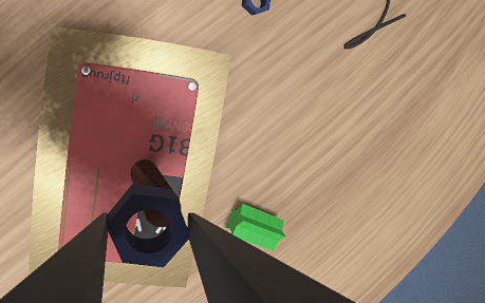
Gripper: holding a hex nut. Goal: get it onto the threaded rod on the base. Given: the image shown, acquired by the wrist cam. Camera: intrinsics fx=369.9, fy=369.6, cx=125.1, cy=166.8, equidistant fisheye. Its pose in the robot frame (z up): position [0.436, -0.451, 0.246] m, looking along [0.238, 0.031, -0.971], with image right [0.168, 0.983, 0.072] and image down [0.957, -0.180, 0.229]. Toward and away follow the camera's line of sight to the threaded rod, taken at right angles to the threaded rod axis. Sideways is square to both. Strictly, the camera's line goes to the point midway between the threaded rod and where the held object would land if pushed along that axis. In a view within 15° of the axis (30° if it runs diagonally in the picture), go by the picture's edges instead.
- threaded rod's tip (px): (162, 210)
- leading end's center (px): (146, 219)
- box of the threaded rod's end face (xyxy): [144, 193, 180, 226]
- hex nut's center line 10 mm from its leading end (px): (148, 226)
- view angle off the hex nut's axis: 20°
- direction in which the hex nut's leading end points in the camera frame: [0.00, -0.20, 0.98]
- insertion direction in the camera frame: [-0.07, -0.23, 0.97]
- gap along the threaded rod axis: 11.0 mm
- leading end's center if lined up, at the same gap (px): (166, 218)
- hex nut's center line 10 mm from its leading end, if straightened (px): (149, 227)
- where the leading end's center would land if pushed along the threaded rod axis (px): (143, 211)

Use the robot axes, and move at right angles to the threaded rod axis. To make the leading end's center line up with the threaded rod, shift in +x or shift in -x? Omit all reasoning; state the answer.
+x

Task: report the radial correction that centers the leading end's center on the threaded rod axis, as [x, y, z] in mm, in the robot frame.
[1.5, 9.4, 0.0]

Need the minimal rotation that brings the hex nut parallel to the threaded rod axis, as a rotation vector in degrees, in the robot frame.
[-4, 3, 0]
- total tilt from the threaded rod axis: 5°
